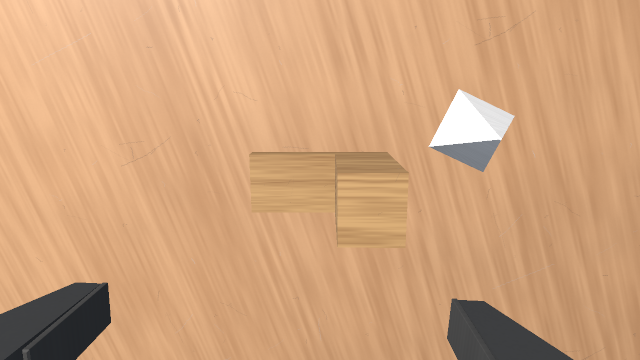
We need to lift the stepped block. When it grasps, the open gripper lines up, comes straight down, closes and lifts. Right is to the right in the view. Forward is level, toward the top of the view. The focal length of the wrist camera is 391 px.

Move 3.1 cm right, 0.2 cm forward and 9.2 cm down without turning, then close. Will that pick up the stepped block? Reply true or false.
true

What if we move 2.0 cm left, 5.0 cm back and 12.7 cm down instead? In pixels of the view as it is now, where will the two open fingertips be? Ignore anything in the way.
(201, 268) and (345, 274)

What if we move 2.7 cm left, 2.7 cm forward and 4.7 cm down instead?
(98, 167) and (338, 177)
